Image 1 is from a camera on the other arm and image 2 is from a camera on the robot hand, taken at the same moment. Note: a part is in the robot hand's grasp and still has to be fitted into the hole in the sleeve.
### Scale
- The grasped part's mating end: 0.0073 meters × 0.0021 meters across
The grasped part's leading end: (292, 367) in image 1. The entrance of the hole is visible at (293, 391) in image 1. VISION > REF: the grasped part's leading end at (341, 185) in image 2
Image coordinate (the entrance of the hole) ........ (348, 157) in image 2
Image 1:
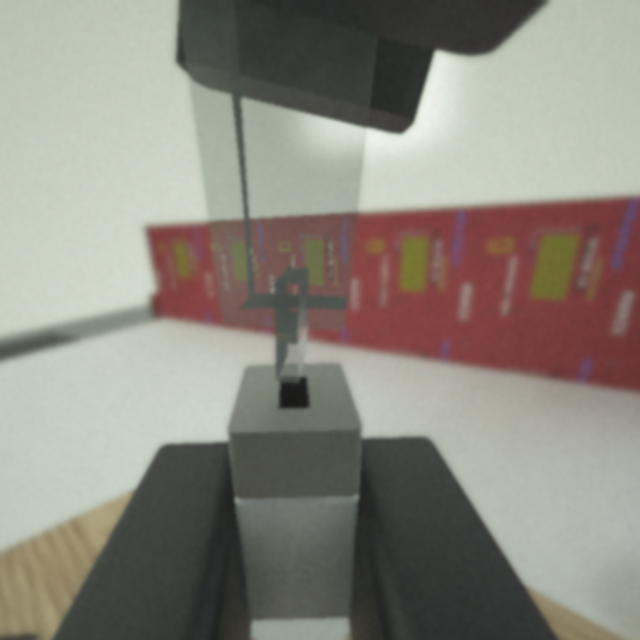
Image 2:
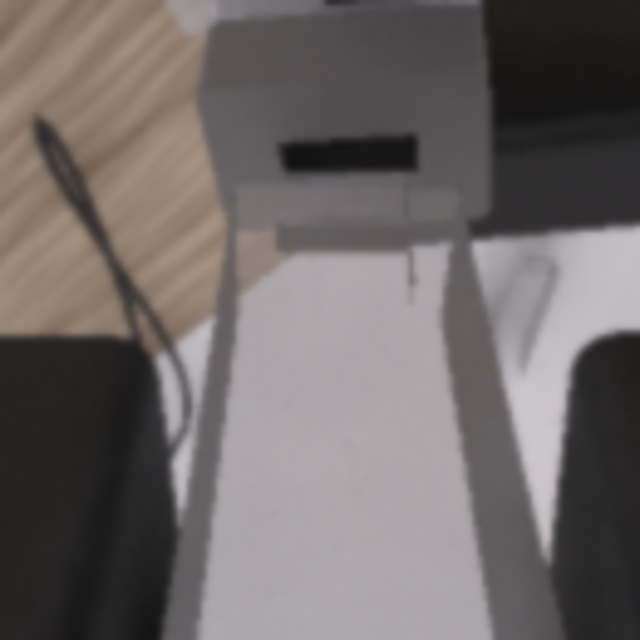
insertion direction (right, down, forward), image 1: [0.03, 0.89, 0.45]
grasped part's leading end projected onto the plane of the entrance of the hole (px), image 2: (342, 158)
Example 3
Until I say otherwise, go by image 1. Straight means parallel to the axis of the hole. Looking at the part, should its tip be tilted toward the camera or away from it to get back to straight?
toward
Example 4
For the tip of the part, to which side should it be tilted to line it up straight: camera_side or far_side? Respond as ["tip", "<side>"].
["tip", "camera_side"]
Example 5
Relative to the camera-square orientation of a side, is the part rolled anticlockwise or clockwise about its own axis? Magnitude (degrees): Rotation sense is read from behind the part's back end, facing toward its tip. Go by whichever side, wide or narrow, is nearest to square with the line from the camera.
clockwise, 8°
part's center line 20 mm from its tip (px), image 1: (293, 117)
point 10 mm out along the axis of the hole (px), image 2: (344, 281)
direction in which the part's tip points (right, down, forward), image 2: [-0.02, -0.69, 0.72]
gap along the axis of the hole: 2 mm
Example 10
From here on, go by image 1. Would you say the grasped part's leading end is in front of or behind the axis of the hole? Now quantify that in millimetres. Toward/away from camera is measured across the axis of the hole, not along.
0 mm
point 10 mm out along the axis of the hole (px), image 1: (290, 288)
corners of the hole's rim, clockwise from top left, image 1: (279, 376), (307, 375), (310, 408), (277, 409)
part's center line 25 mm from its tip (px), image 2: (352, 571)
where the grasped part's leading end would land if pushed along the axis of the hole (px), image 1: (293, 389)
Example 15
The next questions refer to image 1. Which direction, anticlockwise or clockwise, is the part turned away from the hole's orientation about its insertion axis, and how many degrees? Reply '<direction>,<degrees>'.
clockwise,9
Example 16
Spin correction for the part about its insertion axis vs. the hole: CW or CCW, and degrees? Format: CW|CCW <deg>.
CCW 9
